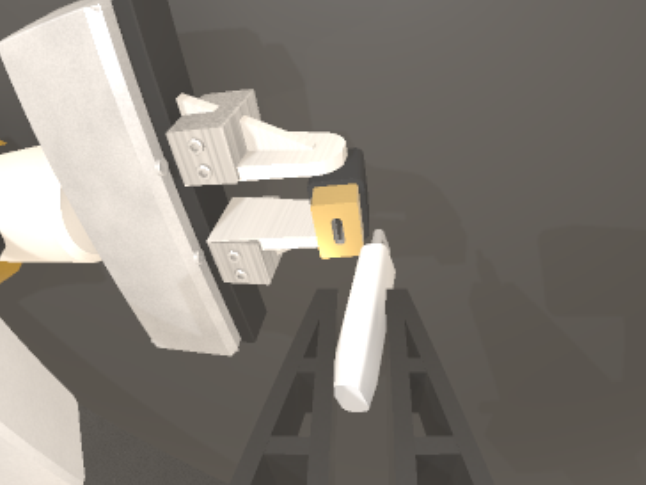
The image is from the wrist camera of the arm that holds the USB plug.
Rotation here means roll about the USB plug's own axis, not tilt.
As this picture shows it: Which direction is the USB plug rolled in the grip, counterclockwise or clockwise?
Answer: counterclockwise

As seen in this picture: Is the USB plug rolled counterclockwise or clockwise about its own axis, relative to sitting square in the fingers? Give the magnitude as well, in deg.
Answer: counterclockwise, 18°
